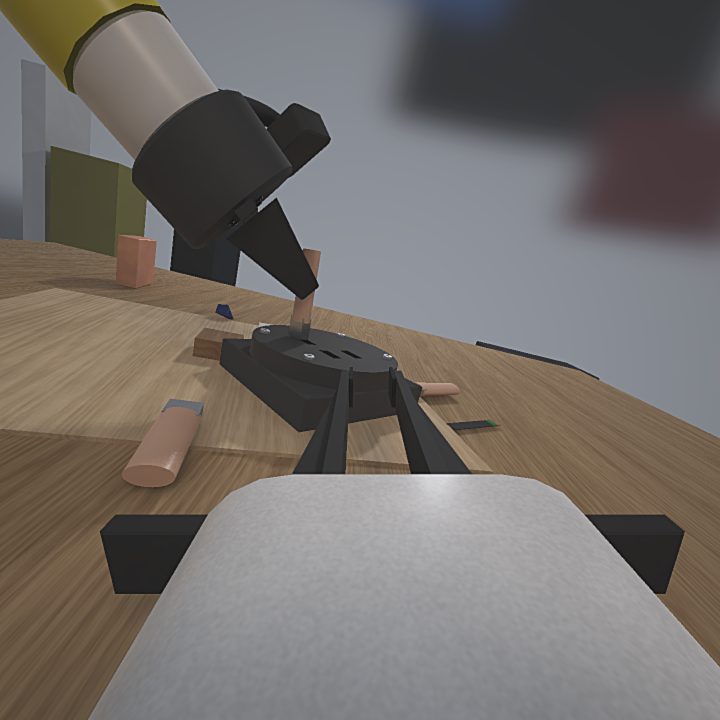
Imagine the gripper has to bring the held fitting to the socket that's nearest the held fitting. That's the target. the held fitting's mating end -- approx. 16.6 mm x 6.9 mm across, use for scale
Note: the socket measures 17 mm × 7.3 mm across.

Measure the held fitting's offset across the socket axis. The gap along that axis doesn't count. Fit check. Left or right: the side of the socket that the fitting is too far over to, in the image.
Left
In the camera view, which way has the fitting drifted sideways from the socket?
To the left
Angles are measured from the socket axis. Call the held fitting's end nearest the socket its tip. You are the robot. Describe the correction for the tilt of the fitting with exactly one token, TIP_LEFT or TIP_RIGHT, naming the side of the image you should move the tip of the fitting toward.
TIP_LEFT
